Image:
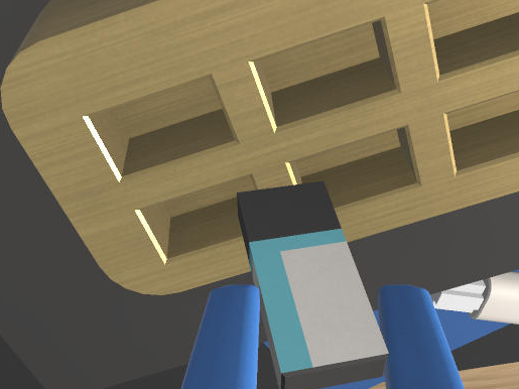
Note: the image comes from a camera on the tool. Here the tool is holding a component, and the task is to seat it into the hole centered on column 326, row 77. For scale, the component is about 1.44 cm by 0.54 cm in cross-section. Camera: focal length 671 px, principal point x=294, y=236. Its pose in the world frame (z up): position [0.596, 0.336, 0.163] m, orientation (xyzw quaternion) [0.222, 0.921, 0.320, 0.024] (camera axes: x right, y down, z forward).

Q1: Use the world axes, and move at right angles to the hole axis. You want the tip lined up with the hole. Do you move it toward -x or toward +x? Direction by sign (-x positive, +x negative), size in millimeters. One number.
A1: 14.7
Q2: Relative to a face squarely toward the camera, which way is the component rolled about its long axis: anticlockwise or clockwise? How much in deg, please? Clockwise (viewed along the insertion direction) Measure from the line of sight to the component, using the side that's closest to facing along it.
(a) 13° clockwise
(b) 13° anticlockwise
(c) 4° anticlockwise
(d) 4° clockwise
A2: a
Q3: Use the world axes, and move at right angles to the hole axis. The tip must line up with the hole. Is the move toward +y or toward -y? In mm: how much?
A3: -y, 10.0 mm
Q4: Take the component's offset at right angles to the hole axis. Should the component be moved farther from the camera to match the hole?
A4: No
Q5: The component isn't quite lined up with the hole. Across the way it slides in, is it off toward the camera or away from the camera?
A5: away
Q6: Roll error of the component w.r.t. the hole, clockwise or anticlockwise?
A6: Clockwise
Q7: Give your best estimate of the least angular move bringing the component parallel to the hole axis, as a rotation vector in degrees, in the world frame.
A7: [12, 2, 0]
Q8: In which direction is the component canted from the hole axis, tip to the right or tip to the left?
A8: Left
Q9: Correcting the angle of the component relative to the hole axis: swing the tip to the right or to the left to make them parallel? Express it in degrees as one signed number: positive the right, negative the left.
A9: 5
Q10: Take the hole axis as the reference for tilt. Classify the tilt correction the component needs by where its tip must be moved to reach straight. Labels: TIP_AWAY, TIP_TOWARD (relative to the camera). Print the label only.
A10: TIP_AWAY
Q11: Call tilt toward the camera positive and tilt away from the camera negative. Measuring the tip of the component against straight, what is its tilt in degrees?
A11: +12°
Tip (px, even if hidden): x=280, y=196
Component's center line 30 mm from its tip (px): x=326, y=347
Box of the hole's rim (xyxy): [253, 21, 397, 129]
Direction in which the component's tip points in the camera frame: [-0.22, -0.72, 0.66]
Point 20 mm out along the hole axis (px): x=346, y=135
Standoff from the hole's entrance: 12.0 mm
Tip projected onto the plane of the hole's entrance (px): x=274, y=160
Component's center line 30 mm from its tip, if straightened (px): x=298, y=324
